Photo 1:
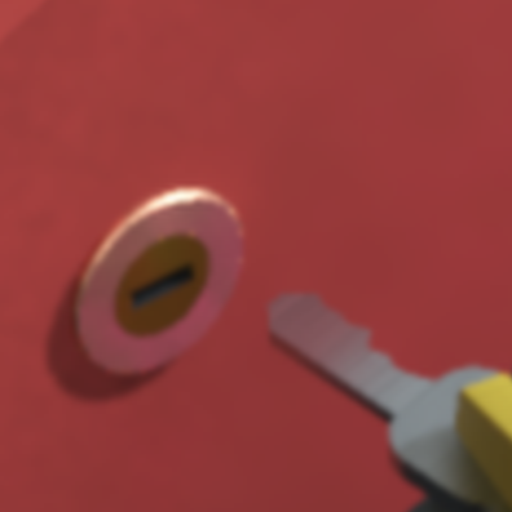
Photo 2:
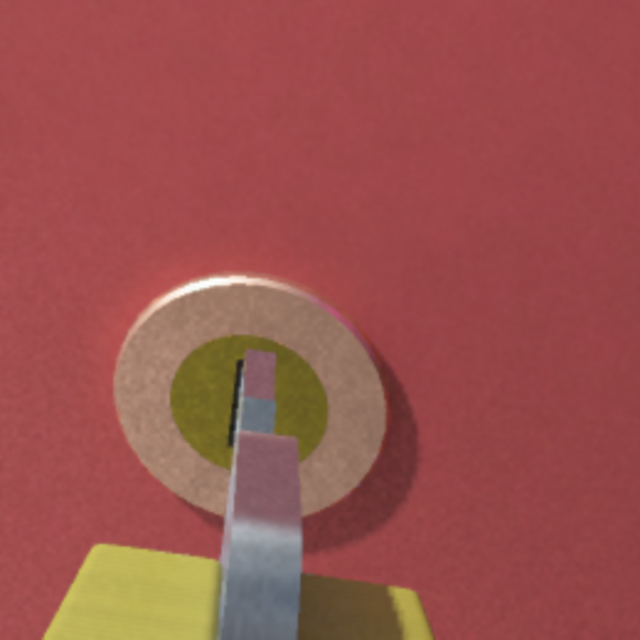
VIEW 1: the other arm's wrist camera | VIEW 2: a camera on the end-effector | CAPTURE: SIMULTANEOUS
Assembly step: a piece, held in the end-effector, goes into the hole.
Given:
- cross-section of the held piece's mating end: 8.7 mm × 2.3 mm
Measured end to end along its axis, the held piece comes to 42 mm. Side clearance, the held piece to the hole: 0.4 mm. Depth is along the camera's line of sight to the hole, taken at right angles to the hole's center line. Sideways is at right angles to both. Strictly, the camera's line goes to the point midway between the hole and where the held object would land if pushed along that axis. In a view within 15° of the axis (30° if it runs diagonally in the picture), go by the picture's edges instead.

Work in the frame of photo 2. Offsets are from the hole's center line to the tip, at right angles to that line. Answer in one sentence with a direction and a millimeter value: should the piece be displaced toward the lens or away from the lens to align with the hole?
It should be displaced 9 mm away from the lens.
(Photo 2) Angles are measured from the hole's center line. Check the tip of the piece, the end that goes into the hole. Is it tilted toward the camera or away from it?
Away from it
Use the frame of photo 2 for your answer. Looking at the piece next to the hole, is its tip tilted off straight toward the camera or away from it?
Its tip is tilted off away from the camera.
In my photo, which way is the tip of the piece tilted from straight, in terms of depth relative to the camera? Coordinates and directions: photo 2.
Away from the camera
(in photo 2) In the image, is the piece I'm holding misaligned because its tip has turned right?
No
